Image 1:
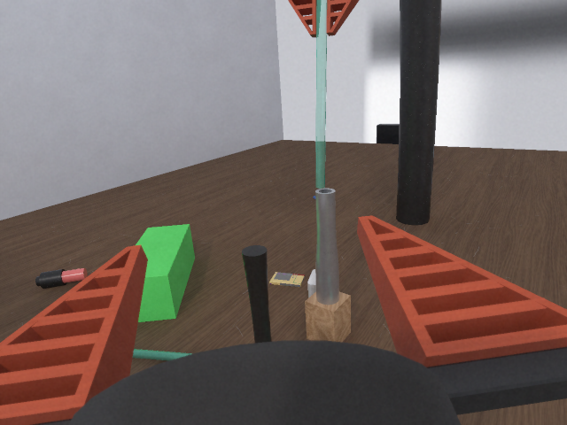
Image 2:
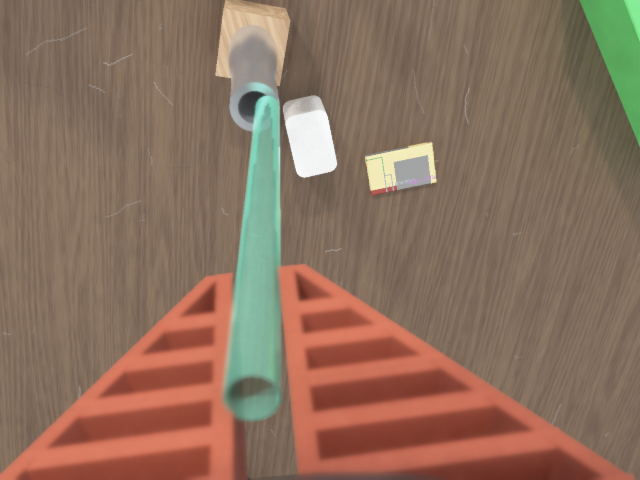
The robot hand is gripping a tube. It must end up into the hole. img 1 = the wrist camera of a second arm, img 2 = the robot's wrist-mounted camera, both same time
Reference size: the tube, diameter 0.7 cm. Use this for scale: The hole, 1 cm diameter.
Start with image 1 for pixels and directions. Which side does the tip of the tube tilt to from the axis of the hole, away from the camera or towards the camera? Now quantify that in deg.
Away, 1°
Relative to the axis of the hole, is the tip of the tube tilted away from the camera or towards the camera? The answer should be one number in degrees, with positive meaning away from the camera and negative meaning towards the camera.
1
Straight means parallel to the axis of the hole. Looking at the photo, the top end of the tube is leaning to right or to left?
right
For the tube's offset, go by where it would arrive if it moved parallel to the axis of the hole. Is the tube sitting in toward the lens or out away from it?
out
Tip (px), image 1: (320, 187)
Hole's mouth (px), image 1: (325, 191)
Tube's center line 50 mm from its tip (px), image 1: (320, 119)
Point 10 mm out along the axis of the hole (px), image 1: (325, 178)
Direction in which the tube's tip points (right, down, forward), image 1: [0.03, 0.93, 0.36]
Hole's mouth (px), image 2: (254, 107)
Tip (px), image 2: (267, 107)
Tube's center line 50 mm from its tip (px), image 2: (264, 164)
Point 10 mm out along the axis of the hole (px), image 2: (255, 116)
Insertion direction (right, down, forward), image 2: [-0.09, -0.44, 0.90]
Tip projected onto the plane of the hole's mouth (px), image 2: (267, 104)
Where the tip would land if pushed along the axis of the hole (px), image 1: (320, 190)
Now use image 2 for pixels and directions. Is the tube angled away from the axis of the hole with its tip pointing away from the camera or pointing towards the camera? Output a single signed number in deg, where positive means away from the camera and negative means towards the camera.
0
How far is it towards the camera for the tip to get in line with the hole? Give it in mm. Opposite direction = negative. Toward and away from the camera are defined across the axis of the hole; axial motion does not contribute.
-1
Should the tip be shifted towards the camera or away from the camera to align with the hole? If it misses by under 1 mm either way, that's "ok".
ok
